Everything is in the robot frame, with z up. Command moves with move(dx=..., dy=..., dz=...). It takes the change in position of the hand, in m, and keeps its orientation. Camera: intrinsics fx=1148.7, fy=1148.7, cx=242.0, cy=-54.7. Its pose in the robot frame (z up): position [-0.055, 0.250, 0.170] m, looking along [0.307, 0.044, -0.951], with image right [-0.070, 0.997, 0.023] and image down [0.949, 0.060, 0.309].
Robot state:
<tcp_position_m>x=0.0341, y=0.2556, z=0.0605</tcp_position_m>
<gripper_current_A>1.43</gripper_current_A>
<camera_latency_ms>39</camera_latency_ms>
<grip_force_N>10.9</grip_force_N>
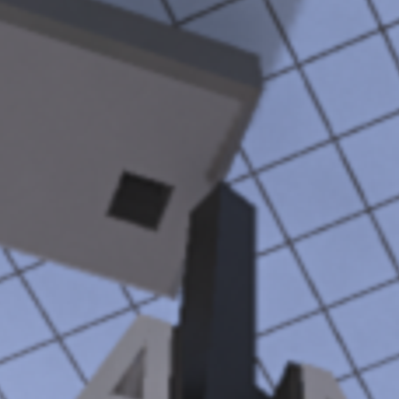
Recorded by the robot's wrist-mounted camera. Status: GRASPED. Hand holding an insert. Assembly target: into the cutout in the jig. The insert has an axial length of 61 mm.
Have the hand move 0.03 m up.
move(dx=0.0000, dy=0.0000, dz=0.0300)
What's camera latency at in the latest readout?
39 ms
